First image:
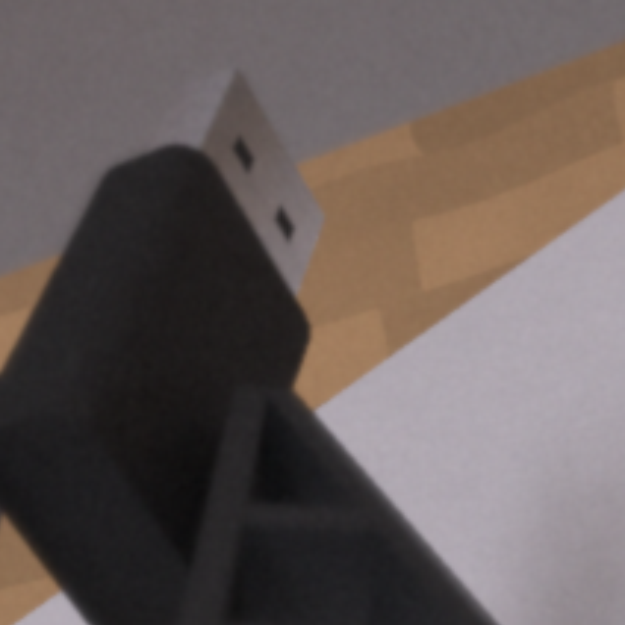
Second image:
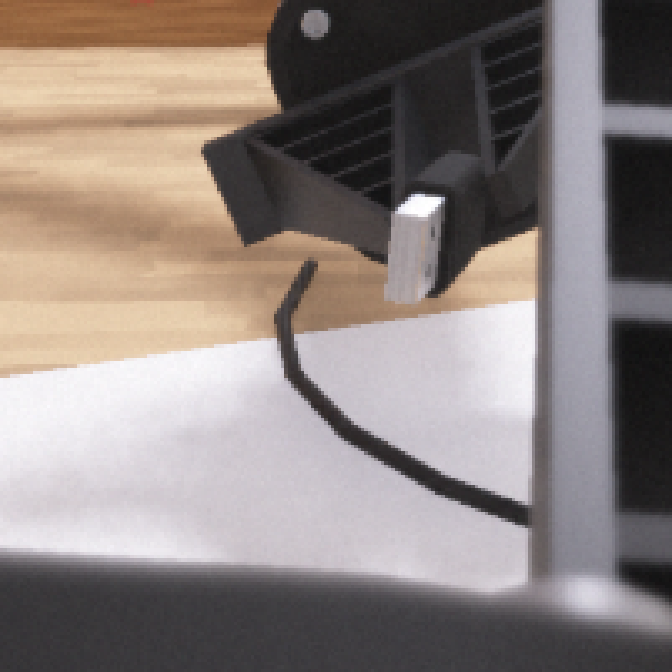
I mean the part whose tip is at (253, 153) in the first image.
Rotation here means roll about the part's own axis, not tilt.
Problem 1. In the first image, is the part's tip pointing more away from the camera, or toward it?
away
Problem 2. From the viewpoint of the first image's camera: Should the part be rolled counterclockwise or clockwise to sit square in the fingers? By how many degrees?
clockwise, 30°
